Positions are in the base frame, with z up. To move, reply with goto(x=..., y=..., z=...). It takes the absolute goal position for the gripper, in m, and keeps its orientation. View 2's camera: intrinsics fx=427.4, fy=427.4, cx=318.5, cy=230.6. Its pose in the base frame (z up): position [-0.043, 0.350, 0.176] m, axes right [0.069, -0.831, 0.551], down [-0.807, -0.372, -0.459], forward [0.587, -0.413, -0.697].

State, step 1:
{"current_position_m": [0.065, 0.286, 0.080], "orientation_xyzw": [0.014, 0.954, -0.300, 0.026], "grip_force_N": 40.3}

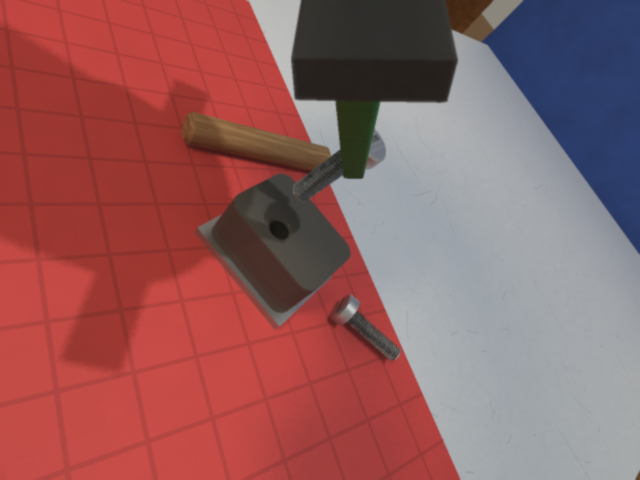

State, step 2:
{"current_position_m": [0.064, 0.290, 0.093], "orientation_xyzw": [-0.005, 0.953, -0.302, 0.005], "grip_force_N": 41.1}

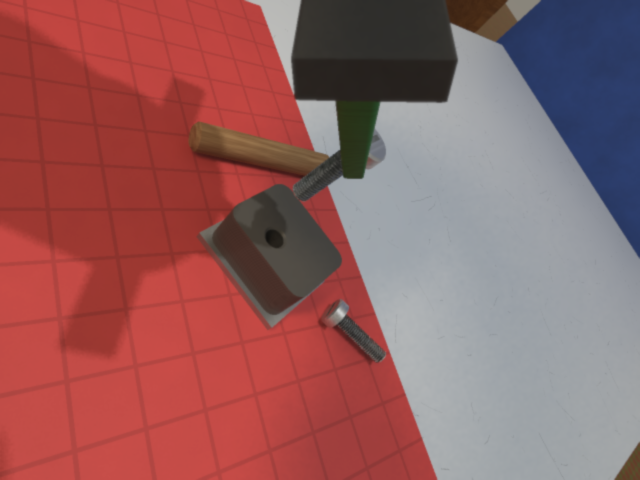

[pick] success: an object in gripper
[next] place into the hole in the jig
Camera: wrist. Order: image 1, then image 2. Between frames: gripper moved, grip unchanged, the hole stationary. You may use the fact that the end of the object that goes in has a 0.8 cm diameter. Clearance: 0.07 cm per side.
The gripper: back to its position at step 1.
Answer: goto(x=0.065, y=0.286, z=0.080)
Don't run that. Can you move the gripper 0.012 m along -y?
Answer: goto(x=0.064, y=0.278, z=0.093)
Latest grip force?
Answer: 41.1 N
